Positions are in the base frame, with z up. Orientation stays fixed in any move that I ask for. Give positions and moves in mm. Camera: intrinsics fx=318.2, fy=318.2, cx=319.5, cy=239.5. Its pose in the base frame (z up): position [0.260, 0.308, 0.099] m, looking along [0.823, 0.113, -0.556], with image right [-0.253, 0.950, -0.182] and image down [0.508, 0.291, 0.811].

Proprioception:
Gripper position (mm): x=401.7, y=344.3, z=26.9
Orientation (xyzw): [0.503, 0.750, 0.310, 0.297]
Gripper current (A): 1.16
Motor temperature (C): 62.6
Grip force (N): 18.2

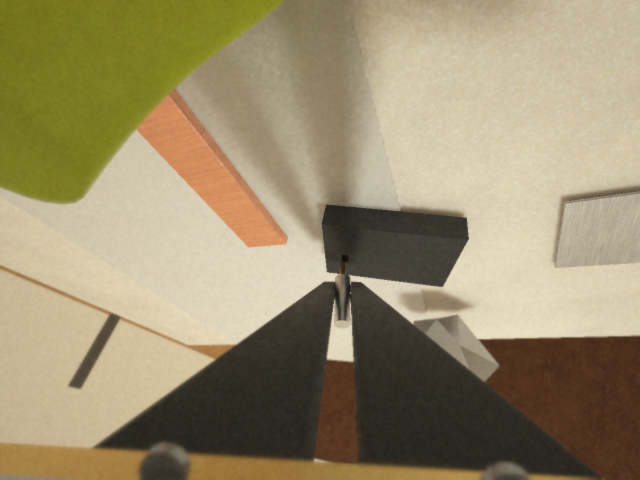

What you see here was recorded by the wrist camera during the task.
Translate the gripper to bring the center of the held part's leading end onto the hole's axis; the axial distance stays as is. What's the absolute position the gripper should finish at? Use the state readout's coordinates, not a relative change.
x=400.2, y=344.7, z=26.9
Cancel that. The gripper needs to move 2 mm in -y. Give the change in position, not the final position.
x=0.0, y=-2.0, z=0.0
